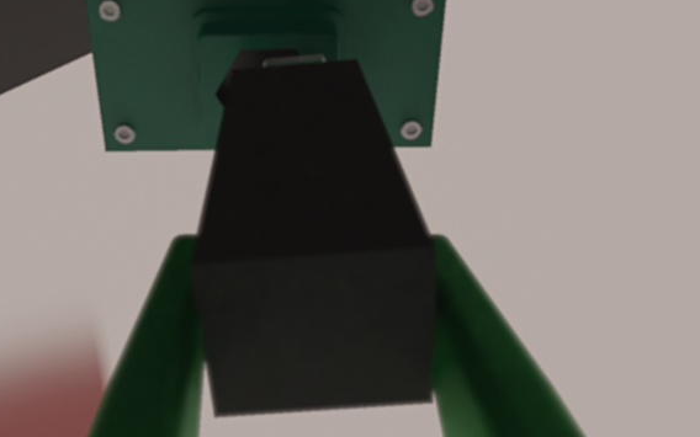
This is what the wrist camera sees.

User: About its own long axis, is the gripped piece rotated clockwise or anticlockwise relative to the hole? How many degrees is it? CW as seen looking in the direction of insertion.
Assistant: 4° anticlockwise
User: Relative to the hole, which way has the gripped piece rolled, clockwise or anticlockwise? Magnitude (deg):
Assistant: 4° anticlockwise
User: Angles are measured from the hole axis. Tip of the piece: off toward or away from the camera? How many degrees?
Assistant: Away, 2°
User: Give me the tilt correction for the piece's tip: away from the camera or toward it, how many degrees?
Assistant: Toward the camera, 2°
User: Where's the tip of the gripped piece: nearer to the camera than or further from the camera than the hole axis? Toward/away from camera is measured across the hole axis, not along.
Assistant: further
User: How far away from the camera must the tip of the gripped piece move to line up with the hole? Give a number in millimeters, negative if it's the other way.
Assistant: -1
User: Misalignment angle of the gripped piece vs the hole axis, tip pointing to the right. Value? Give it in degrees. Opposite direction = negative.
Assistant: 0
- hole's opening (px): (268, 93)
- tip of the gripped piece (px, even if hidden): (296, 100)
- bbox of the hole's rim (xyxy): [217, 48, 319, 136]
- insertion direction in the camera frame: [0.00, -0.53, 0.85]
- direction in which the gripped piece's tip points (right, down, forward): [0.00, -0.51, 0.86]
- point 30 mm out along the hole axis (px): (269, 158)
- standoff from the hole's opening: 2 mm
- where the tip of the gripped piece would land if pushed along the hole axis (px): (296, 95)
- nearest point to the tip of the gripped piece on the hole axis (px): (268, 98)
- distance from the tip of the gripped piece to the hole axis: 6 mm
